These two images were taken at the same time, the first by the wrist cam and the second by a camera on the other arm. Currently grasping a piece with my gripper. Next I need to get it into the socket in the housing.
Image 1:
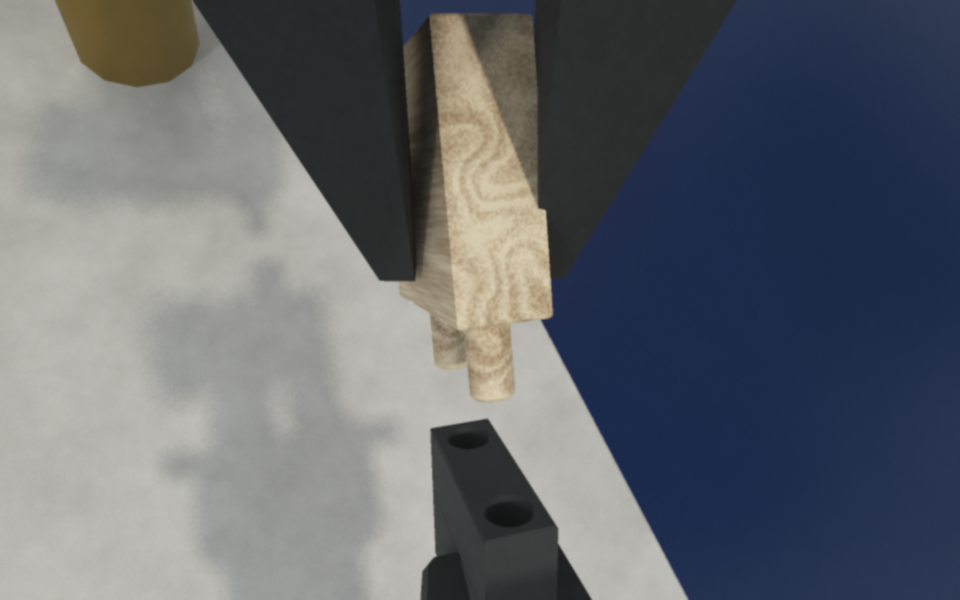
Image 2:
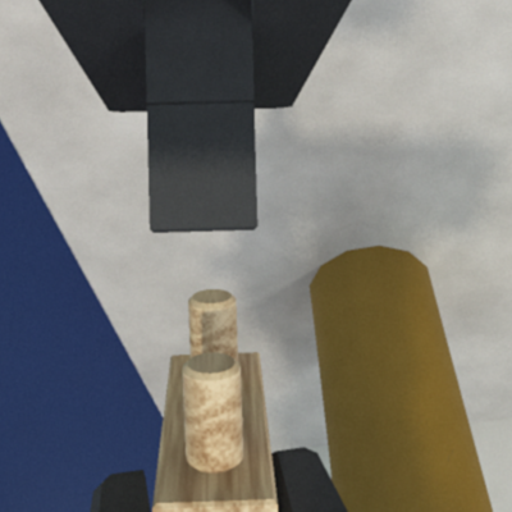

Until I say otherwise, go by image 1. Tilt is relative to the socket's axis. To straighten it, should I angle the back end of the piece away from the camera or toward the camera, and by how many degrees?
Toward the camera, 11 degrees
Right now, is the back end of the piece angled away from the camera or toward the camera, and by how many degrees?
Away from the camera, 11 degrees
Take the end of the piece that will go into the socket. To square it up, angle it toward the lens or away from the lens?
Away from the lens
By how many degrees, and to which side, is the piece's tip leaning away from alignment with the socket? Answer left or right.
4 degrees, right
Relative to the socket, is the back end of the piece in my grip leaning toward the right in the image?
No
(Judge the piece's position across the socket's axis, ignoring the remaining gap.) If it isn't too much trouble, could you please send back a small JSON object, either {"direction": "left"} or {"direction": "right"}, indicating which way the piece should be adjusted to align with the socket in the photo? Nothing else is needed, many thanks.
{"direction": "right"}
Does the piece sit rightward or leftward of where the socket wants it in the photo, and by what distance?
Leftward, 2 mm
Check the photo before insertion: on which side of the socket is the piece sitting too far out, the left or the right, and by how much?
The left, 2 mm
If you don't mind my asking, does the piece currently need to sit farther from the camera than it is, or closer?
closer
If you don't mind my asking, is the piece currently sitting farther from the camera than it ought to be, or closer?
farther
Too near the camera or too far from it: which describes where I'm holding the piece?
Too far from it.
